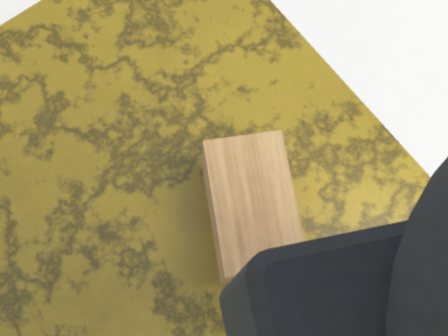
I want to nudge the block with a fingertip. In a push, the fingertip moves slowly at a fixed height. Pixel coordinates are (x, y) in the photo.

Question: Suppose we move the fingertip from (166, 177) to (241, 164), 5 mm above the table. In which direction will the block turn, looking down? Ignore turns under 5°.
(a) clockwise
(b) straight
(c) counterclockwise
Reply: a

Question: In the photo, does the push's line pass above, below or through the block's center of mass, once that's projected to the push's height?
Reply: Above it
